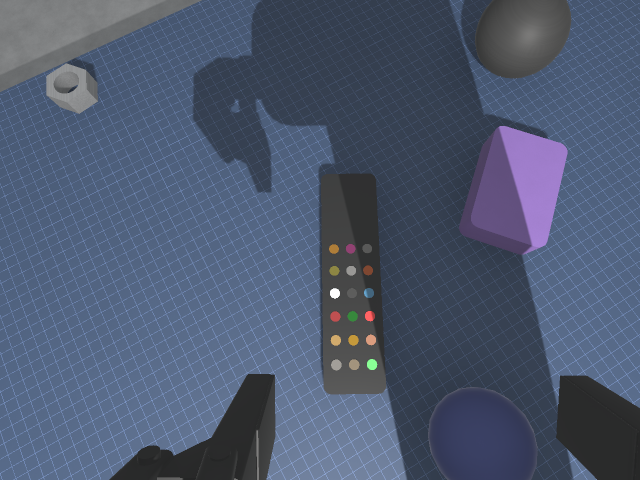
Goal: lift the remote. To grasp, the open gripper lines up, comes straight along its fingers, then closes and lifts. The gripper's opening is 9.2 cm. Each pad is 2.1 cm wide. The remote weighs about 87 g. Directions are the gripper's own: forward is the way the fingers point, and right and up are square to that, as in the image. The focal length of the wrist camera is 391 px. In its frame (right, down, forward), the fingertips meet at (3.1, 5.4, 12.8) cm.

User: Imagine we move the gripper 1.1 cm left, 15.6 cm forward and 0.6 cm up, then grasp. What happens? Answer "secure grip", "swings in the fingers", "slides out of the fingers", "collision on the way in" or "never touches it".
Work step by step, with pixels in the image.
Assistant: Open fingertips: (287, 284) and (414, 284)
Their height above the table: 1.1 cm
Way in: clear.
The fingers overlap it by 1.0 cm from their tips.
Width at the pads: 4.1 cm
Once gripped, the pads press on it head-on.
Weight: about 87 g
Center of mass: (350, 278)
The pads can hold that.
Answer: secure grip

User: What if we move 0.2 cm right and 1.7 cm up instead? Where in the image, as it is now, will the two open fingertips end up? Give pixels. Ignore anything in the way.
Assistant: (281, 356) and (567, 357)

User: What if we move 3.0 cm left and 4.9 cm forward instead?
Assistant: (222, 348) and (426, 349)

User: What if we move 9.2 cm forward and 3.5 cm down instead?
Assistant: (295, 380) and (457, 381)

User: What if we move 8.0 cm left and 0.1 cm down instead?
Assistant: (32, 407) and (310, 408)

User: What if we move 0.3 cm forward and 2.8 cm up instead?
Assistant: (275, 319) and (556, 319)

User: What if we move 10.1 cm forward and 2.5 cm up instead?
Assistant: (296, 273) and (456, 273)
